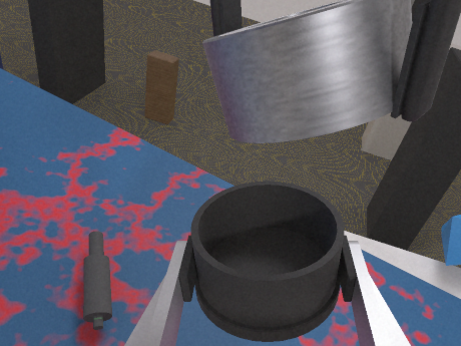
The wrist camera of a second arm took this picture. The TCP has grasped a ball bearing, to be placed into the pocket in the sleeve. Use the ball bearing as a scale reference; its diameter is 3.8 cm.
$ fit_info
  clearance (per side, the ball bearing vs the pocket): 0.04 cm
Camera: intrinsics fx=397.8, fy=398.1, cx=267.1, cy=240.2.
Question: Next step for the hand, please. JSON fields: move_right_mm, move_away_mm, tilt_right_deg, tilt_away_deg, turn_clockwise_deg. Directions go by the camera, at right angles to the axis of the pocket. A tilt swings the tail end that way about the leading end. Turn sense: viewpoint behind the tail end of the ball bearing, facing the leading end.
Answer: {"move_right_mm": -10.8, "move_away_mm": 6.1, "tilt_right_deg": 15, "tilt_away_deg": -12, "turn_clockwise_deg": 0}

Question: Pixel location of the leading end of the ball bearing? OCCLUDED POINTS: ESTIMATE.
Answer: (318, 109)

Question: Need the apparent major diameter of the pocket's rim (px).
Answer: 139

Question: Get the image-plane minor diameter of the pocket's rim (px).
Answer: 89

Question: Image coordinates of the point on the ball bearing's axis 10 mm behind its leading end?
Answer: (308, 57)

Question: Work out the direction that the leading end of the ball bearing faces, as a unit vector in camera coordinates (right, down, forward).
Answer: [0.24, 0.84, 0.48]

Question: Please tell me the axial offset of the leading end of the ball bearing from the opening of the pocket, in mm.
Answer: 36.4

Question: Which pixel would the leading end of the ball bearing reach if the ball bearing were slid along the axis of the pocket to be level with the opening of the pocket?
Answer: (306, 240)

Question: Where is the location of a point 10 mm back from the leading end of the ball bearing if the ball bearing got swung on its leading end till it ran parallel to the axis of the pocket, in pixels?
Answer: (322, 58)

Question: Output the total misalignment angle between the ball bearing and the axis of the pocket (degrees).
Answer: 18.6
